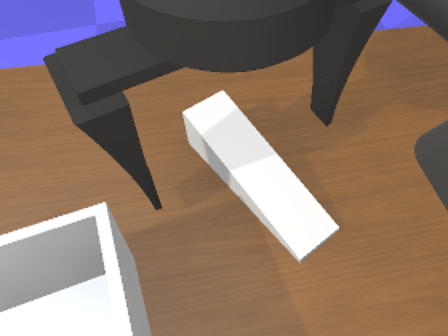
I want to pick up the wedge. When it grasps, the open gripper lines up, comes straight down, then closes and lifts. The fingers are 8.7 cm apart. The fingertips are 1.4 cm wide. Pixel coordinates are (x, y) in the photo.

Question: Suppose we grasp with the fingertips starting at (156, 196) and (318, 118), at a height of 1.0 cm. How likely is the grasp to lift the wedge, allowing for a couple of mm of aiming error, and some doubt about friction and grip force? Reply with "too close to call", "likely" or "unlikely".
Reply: likely
